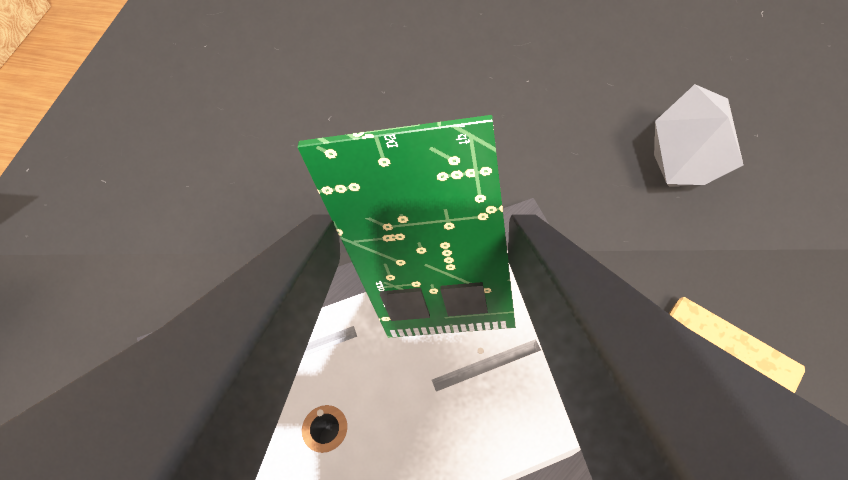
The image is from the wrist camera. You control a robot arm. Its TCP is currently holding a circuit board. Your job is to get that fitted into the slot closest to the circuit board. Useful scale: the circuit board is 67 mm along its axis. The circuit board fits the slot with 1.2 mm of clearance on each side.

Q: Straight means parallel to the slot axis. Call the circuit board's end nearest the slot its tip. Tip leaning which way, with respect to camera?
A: Toward the camera.

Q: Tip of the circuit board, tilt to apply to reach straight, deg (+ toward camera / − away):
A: -8°

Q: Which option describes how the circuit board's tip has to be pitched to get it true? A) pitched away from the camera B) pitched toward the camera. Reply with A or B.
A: A

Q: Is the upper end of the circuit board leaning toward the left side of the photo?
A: Yes

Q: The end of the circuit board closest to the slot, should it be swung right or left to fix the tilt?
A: It should be swung left.

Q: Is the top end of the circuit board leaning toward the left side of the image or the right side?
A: Left side

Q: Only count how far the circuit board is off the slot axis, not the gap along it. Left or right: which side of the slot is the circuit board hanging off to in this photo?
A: left

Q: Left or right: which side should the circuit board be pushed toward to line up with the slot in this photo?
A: right

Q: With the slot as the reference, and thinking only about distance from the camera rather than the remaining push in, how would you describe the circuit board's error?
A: Closer to the camera than the target

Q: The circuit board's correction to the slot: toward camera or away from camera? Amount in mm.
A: Away from camera, 2.8 mm.

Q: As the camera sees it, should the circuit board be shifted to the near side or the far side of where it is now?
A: the far side

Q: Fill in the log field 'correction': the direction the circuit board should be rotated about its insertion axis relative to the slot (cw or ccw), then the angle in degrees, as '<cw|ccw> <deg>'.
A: ccw 20
